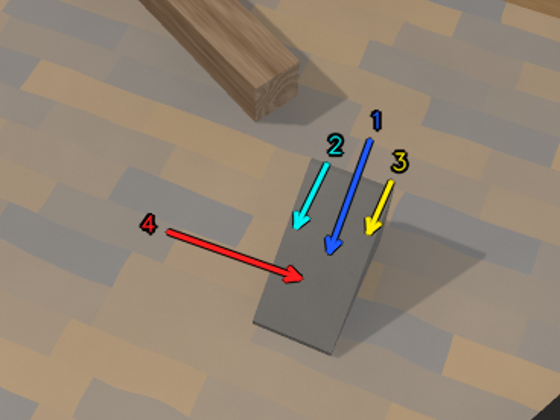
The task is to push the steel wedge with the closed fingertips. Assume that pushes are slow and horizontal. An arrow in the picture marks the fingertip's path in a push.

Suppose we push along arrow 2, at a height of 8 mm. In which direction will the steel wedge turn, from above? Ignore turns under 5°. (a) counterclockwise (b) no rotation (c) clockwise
a
